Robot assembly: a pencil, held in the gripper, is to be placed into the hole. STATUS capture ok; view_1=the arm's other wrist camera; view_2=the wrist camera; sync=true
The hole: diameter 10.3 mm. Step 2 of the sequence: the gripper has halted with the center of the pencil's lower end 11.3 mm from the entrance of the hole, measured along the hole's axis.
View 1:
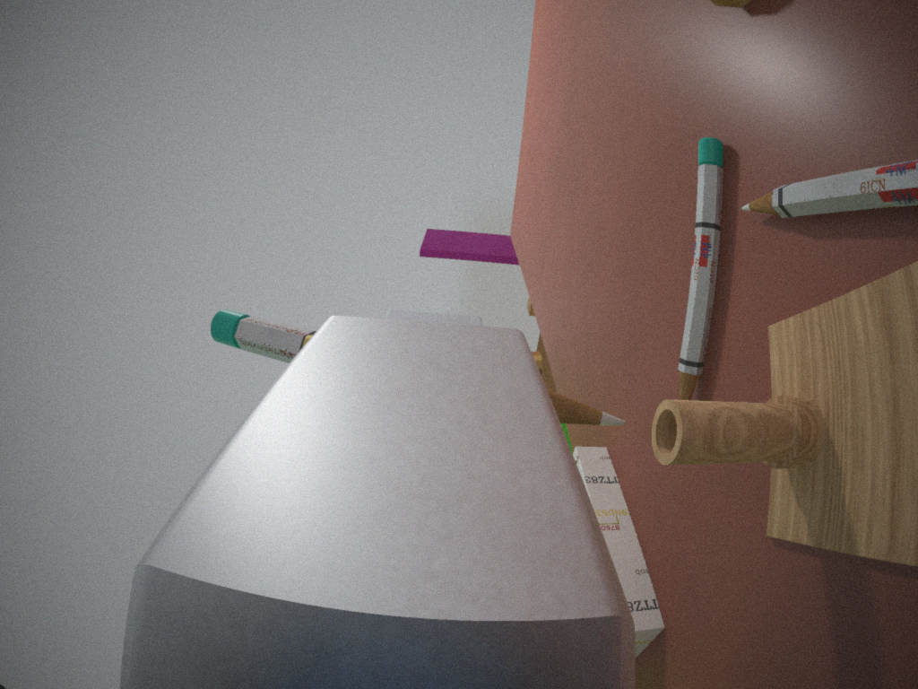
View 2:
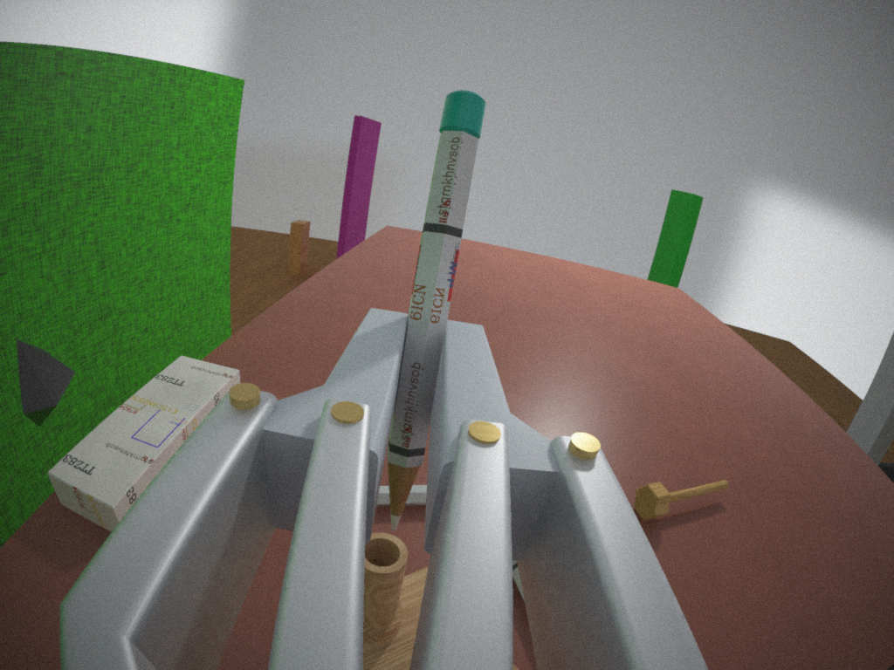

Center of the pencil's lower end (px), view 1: (624, 423)
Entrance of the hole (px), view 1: (665, 432)
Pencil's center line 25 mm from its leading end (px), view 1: (510, 398)
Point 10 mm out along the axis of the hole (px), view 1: (625, 431)
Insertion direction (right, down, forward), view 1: [1.00, 0.08, 0.02]
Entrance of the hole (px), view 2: (381, 552)
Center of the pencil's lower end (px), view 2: (393, 529)
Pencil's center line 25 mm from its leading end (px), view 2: (406, 443)
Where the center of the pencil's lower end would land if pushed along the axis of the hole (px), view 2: (390, 554)
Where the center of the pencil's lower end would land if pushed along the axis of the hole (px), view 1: (669, 424)
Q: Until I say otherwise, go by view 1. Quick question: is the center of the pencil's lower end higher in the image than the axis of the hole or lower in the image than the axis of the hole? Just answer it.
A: Higher
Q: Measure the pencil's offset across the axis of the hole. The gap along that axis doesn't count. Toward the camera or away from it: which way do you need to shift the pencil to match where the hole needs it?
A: Away
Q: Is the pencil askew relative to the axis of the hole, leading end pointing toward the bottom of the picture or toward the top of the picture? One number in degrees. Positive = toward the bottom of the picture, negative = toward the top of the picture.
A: 9.7
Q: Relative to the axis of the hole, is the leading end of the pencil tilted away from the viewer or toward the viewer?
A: Toward
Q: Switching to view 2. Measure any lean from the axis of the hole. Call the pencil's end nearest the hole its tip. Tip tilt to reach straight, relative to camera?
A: 17.0° away from the camera.
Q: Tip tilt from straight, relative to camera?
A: 17.0° toward the camera.
